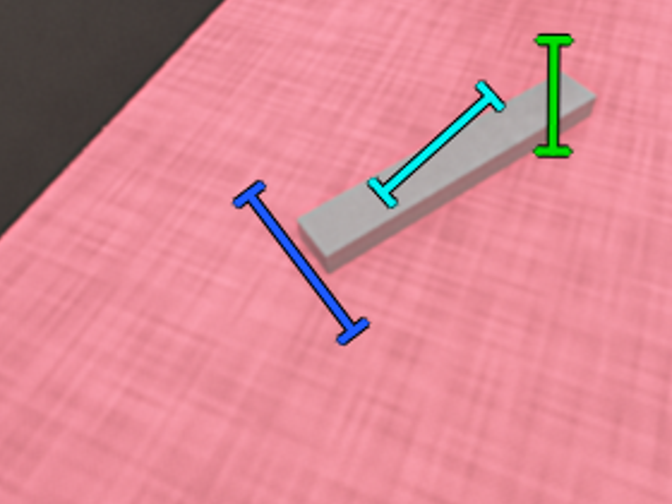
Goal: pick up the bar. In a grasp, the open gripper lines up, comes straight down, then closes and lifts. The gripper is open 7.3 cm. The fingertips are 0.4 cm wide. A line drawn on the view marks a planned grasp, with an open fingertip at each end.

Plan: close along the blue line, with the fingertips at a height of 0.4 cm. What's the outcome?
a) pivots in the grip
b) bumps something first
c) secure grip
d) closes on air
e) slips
d
